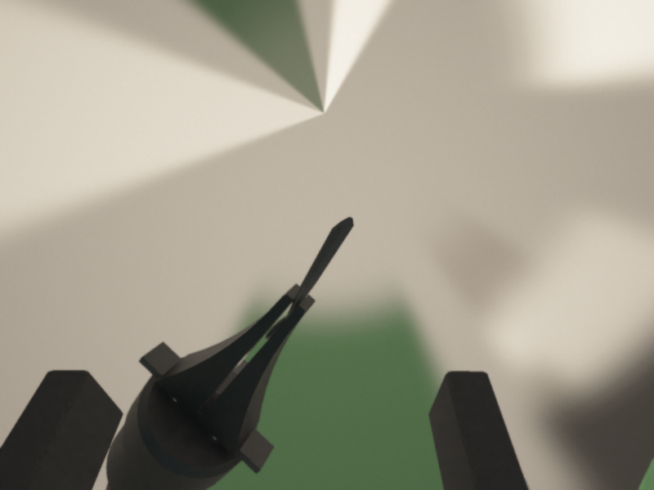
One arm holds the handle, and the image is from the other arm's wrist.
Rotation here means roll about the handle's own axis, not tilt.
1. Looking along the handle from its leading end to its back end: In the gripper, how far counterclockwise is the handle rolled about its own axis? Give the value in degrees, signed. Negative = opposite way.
-14
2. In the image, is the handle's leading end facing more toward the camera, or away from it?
Toward
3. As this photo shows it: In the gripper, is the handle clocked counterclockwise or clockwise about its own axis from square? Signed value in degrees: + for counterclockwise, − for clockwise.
-14
